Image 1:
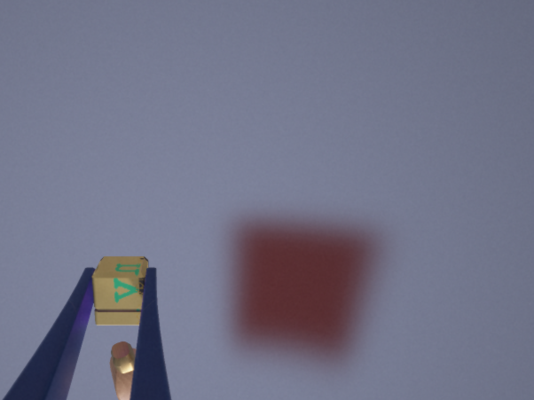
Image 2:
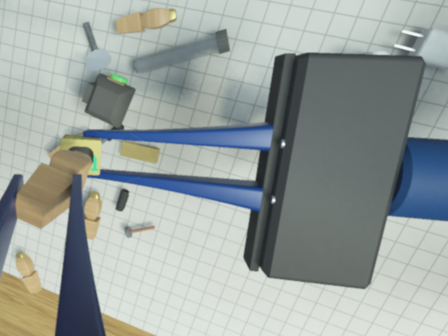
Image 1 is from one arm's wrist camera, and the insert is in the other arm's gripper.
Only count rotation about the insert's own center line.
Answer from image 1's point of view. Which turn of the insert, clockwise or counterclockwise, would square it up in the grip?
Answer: Clockwise
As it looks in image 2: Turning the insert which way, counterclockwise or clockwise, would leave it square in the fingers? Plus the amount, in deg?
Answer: Counterclockwise, 16 degrees
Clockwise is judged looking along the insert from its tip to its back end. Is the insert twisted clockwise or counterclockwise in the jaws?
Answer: Counterclockwise
